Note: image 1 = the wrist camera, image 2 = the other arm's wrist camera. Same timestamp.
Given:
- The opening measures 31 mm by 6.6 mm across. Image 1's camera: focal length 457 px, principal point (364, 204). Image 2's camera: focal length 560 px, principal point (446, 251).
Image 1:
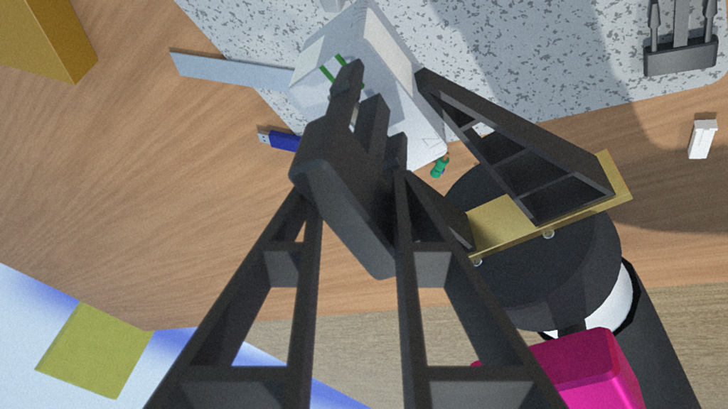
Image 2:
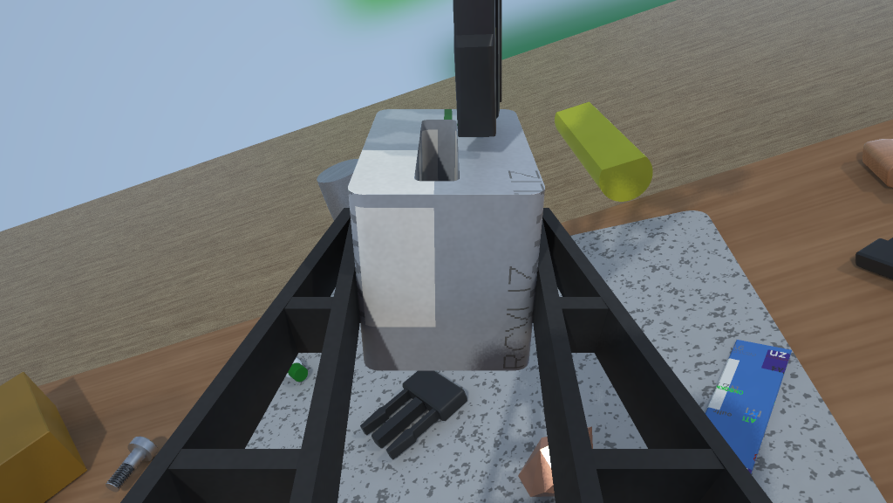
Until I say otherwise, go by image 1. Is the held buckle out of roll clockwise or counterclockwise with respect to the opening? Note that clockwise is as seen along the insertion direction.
clockwise

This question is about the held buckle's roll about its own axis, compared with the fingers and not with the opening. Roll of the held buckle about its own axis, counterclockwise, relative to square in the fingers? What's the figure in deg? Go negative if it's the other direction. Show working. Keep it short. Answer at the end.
Across its tip, its midline runs from (366, 109) to (385, 100)
Square in the fingers, that would run from (365, 104) to (386, 105)
So it's rolled about 31° counterclockwise
Answer: 31

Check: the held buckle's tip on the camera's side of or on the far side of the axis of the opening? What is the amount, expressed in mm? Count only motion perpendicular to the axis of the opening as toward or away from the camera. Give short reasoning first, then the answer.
Image 1: tip at (375, 105), opening at (369, 129)
Image 2: tip at (482, 115), opening at (438, 146)
Let g be the gap along the axis, d the offset away from image 1's camera, and s the offset to the right in image 1
s ≈ 1.4 mm
In image 1 it looks -6.7 mm out along the axis: 0.57 g + 0.82 d - 0.01 s = -6.7
In image 2 it looks 5.2 mm out along the axis: 0.95 g - 0.24 d - 0.21 s = 5.2
Solving: g = 3.2 mm, d = -10.4 mm
Answer: 10.4 mm to the camera's side

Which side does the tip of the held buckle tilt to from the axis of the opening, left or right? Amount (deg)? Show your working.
Tip at (375, 105)
30 mm back along its center line: (362, 176)
If it were straight, that would be at (370, 177)
The difference has a component of 8.6 px left
At about 4.52 px/mm, that's 8.6 / 4.52 = 1.9 mm
Its tail end leans asin(1.9 / 30) = 4° that way, so its tip points right
Answer: 4° right

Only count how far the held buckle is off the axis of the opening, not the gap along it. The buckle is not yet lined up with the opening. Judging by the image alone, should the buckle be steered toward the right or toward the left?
Toward the left

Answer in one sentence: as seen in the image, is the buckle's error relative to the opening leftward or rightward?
Its error is rightward.
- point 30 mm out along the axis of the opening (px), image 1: (363, 200)
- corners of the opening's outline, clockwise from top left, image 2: (422, 119), (456, 119), (459, 181), (413, 181)
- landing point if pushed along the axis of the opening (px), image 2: (481, 133)
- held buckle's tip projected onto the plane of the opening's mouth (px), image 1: (376, 98)

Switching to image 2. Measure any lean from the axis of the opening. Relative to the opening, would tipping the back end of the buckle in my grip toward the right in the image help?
Yes
